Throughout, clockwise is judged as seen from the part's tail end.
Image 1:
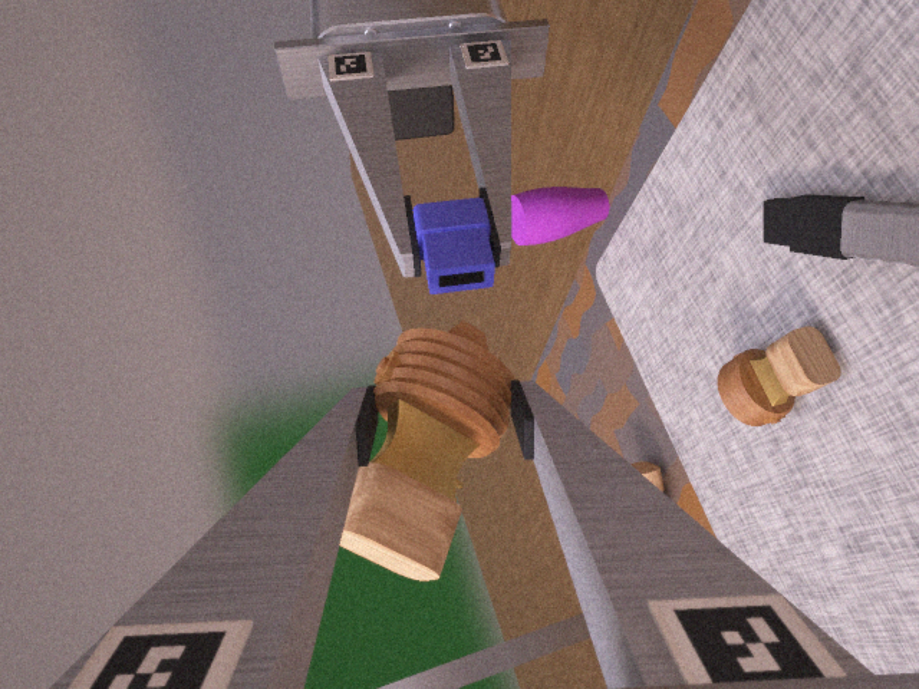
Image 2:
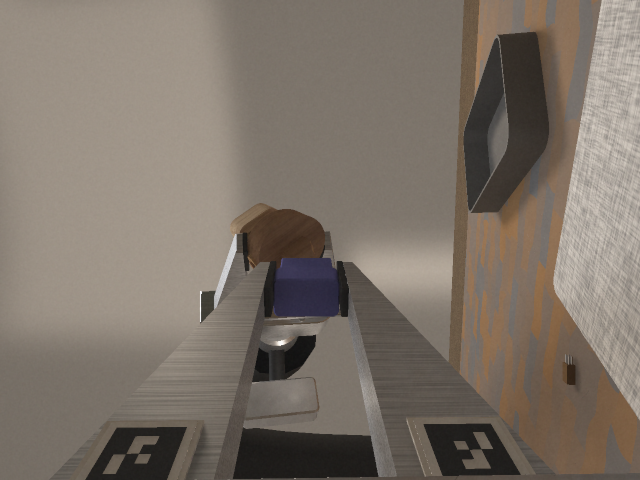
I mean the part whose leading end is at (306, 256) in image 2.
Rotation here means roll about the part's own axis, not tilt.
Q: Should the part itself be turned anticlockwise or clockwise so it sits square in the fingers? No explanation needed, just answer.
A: anticlockwise
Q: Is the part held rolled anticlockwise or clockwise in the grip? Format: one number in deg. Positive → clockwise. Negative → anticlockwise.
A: 29
